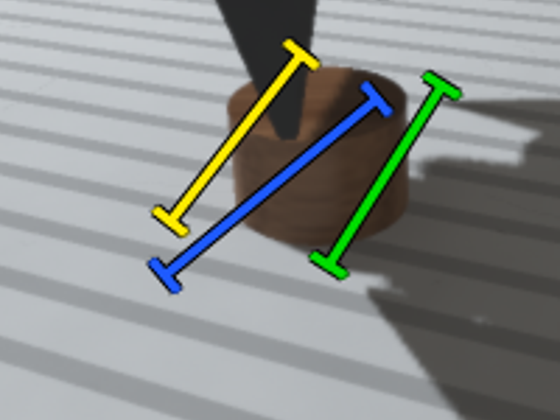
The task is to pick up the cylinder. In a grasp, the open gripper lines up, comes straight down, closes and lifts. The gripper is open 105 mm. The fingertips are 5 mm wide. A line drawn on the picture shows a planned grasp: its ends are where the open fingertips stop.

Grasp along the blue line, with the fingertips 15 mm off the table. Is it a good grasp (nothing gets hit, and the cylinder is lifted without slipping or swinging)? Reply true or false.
true
